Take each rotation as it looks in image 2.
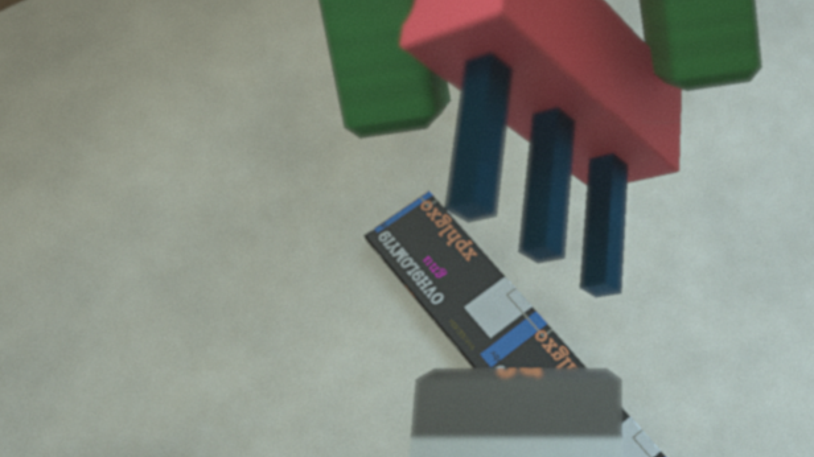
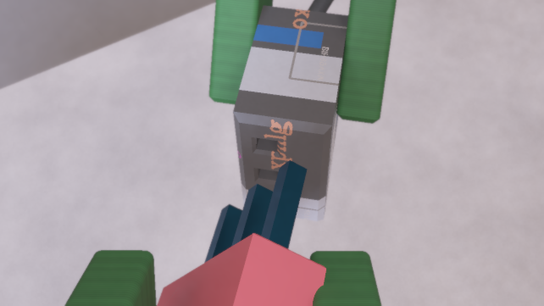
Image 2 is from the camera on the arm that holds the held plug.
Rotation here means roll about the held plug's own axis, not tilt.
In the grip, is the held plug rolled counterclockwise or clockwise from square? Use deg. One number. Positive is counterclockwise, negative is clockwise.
-31
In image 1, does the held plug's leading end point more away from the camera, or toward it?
Toward
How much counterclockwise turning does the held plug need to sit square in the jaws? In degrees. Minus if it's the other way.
31
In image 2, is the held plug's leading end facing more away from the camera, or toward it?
Away
